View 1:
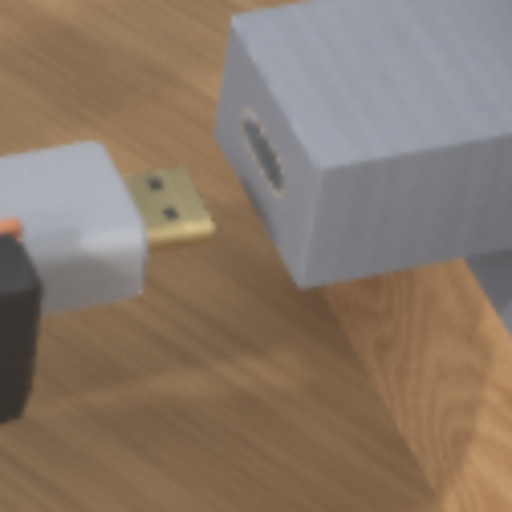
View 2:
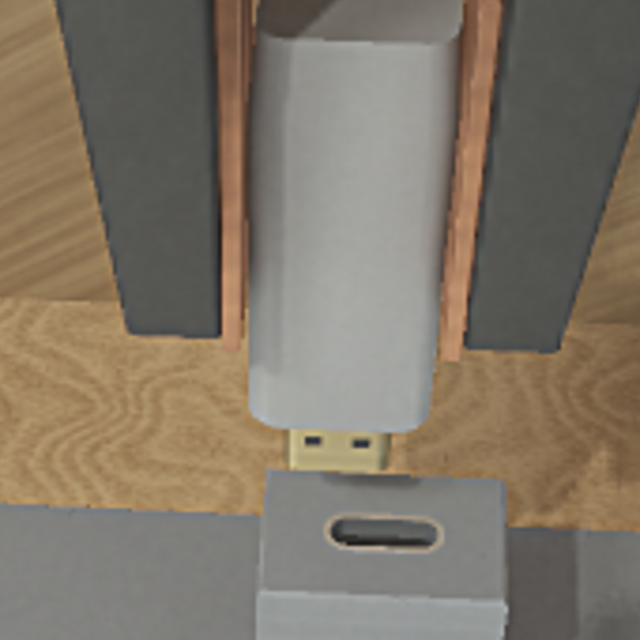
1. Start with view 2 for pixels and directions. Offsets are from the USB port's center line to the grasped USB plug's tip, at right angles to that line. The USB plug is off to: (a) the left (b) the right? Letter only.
a
